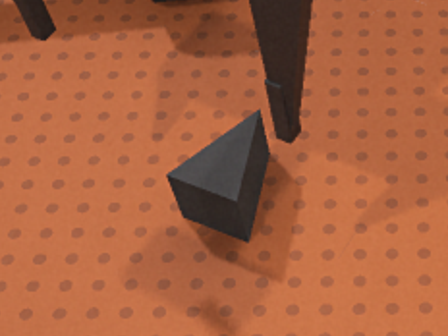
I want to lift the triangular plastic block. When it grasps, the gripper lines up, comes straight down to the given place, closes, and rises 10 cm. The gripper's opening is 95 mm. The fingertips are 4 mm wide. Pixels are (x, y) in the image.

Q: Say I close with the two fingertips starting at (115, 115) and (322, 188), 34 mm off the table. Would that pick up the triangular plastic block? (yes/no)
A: no
